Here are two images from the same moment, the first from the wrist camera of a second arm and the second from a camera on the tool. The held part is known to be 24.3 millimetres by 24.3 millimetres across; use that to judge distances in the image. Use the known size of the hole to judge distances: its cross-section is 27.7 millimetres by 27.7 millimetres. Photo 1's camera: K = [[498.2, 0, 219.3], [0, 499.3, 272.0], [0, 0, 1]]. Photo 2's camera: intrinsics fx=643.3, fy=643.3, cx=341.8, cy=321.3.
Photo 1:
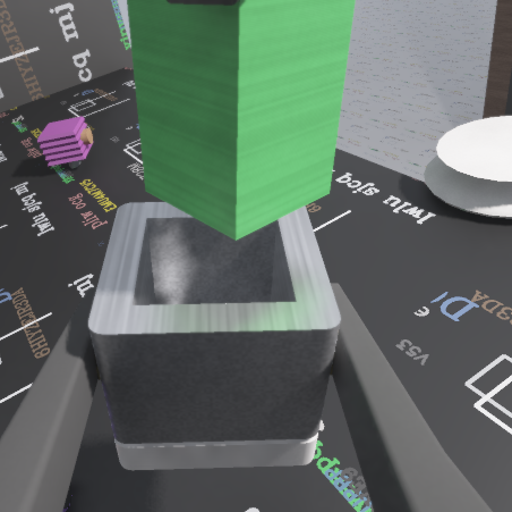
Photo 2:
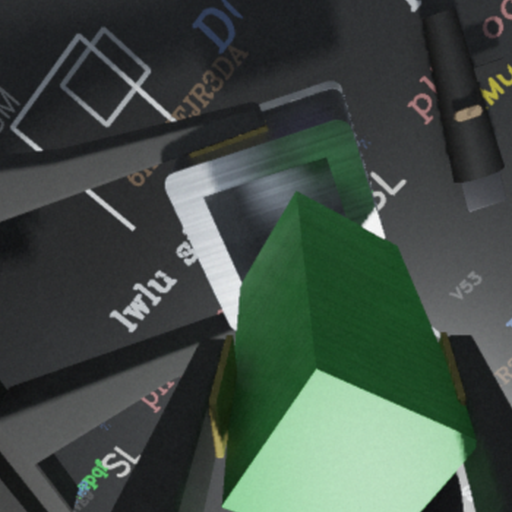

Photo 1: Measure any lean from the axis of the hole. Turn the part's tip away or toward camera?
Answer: away
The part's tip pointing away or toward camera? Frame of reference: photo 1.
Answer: toward
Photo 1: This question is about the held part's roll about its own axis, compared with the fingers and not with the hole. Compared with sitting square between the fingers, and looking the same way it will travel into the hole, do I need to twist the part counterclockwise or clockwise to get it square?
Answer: counterclockwise
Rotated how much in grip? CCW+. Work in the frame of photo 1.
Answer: -32°
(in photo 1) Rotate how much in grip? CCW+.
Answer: +32°
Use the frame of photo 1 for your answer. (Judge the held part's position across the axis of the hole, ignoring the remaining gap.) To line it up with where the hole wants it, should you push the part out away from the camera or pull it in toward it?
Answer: Pull in
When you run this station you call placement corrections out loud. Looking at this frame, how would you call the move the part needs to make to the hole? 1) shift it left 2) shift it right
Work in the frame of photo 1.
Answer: 1
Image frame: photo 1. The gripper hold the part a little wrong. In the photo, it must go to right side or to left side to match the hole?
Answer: Left side
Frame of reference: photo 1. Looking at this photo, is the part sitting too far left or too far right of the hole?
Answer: It's sitting too far right.
